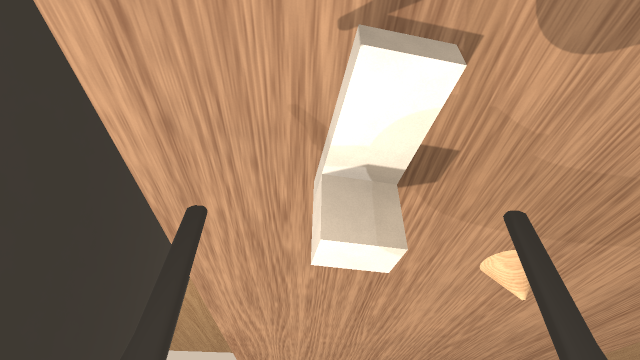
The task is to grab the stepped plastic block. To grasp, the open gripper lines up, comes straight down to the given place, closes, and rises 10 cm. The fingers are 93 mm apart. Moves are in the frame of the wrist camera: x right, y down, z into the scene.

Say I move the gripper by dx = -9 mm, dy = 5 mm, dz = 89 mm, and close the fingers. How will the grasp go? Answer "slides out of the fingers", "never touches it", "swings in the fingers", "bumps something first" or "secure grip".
secure grip

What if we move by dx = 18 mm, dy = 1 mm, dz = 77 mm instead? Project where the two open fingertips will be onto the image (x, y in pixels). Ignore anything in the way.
[287, 198] and [458, 201]
